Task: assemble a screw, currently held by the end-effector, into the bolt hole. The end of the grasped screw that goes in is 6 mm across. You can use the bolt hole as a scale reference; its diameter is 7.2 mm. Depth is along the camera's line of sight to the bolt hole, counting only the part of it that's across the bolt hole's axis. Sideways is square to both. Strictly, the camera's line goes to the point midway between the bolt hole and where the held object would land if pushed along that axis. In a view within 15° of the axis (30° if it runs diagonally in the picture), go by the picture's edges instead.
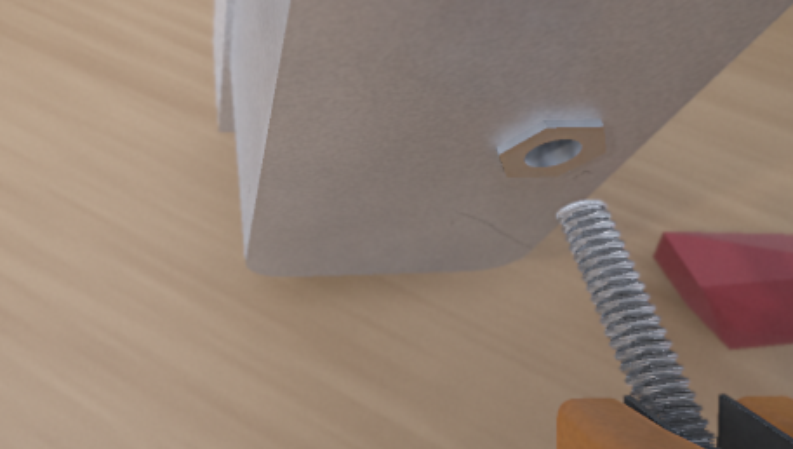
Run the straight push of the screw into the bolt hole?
Yes. It's lined up and straight, so slide it straight in.
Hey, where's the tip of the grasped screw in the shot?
[580, 209]
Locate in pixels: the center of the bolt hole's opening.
[552, 153]
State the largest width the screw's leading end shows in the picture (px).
51
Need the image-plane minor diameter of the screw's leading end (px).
18
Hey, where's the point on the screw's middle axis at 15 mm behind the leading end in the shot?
[636, 336]
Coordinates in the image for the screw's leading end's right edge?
[605, 203]
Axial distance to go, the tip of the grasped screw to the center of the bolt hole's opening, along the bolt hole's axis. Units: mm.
8.4 mm
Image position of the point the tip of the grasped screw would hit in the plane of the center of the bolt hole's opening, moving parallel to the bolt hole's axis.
[554, 151]
